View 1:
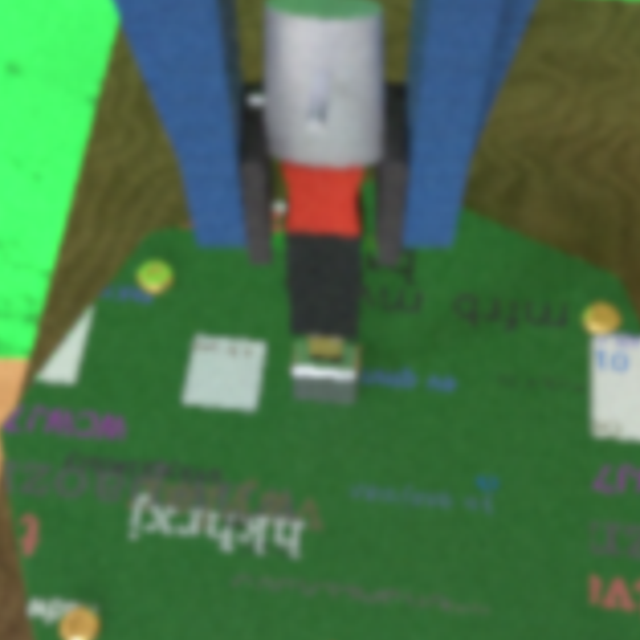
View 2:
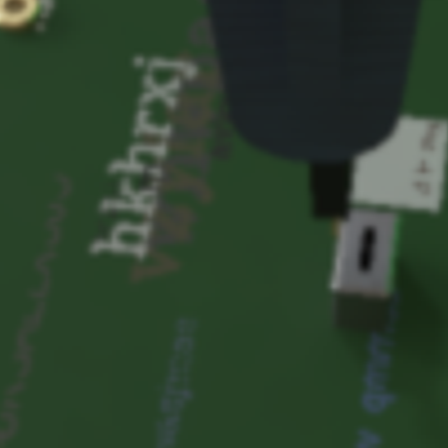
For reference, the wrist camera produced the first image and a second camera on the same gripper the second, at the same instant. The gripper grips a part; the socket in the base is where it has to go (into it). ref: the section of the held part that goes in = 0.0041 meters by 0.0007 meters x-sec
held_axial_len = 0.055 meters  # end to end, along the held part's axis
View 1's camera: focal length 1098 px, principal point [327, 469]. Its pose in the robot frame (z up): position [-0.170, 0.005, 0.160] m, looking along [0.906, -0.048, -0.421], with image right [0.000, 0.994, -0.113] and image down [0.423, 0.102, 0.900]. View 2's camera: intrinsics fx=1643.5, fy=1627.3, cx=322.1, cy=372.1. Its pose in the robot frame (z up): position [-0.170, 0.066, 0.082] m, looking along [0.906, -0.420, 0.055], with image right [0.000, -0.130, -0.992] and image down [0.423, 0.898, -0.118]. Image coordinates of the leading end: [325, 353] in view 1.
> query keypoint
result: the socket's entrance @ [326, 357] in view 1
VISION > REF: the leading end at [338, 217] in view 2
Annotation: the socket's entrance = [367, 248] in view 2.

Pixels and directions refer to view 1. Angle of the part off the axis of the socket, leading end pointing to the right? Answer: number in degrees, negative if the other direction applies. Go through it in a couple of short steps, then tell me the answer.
Leading end at [325, 353]
50 mm back along its center line: [323, 56]
If it were straight, that would be at [324, 40]
The difference has a component of 0.9 px to the left
At about 12.09 px/mm, that's 0.9 / 12.09 = 0.1 mm
Its rear end leans asin(0.1 / 50) = 0° that way
Answer: 0
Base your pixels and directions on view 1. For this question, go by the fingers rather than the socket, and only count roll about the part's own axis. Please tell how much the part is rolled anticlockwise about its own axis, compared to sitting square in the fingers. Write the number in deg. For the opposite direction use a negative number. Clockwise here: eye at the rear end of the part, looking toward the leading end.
-5
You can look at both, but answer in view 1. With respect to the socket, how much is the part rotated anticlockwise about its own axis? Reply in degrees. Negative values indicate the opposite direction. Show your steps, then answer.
Across its leading end, its midline runs from [309, 352] to [341, 354]
Matched to the socket, that would run from [309, 351] to [341, 355]
So it's rolled about 1° anticlockwise
Answer: 1
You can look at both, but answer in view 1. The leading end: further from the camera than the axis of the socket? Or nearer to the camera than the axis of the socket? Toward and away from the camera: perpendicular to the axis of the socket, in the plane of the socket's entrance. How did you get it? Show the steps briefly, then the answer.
View 1: leading end at [325, 353], socket at [326, 357]
View 2: leading end at [338, 217], socket at [367, 248]
Let g be the gap along the axis, d the offset away from view 1's camera, and s the offset to the right in view 1
s ≈ -0.1 mm
In view 1 it looks 0.4 mm out along the axis: 0.51 g + 0.86 d = 0.4
In view 2 it looks -2.5 mm across the axis (right is positive): 1.0 d + 0.04 s = -2.5
Solving: g = 5.0 mm, d = -2.5 mm
Answer: nearer
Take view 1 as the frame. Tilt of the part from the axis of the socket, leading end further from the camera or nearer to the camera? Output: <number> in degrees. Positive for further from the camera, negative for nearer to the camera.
2
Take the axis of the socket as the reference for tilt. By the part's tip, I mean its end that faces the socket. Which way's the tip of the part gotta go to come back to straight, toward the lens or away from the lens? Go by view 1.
Toward
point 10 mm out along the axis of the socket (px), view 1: [326, 314]
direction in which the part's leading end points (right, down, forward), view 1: [0.00, 0.39, 0.92]
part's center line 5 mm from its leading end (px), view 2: [336, 185]
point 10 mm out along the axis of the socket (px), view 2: [370, 187]
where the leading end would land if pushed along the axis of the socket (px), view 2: [337, 247]
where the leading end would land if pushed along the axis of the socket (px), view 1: [325, 373]
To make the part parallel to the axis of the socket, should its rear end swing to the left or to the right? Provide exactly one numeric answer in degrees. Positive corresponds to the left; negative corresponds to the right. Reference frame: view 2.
-2
